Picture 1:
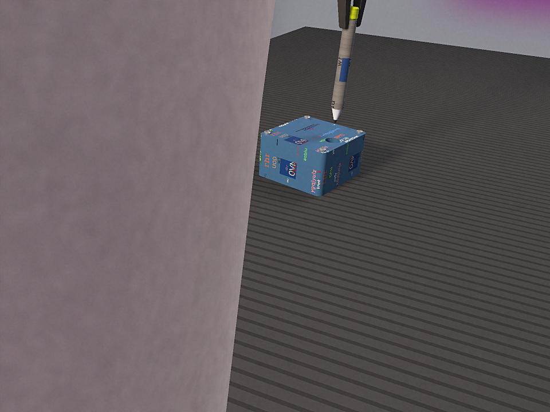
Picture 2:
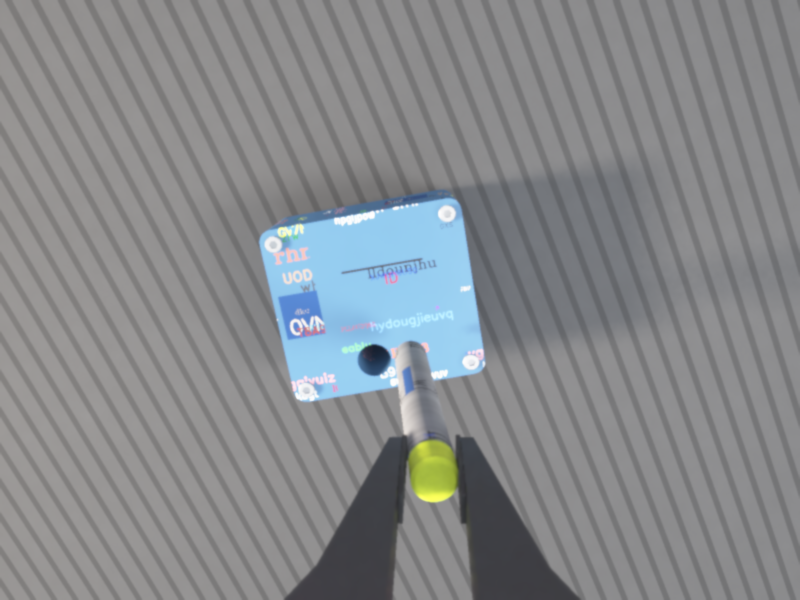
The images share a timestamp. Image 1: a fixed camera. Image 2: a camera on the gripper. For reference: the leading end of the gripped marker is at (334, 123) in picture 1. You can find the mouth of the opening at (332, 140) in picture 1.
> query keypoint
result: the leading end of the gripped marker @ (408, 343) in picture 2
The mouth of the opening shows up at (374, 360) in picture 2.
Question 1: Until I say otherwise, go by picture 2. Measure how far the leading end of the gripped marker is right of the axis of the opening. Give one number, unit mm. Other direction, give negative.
12.8

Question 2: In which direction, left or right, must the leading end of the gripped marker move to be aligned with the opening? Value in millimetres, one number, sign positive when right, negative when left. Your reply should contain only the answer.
-12.8

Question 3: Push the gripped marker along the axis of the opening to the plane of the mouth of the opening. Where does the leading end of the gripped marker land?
(407, 335)

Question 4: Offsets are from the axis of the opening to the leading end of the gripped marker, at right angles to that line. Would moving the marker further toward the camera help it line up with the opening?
No

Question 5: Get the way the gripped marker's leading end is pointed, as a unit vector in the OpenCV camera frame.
[-0.05, -0.24, 0.97]

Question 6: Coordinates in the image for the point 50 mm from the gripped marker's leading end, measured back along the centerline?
(418, 394)

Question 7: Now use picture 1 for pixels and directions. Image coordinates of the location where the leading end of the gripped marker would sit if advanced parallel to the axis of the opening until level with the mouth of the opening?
(333, 134)

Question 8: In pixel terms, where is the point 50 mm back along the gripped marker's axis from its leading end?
(343, 68)

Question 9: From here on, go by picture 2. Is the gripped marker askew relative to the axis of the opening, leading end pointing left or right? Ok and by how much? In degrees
Left, 3°

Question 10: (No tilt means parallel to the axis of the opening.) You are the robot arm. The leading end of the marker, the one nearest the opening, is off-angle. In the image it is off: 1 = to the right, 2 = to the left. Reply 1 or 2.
2

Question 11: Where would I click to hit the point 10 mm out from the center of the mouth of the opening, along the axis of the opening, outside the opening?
(373, 368)

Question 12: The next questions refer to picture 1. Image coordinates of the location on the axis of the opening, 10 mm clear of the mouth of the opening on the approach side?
(333, 129)
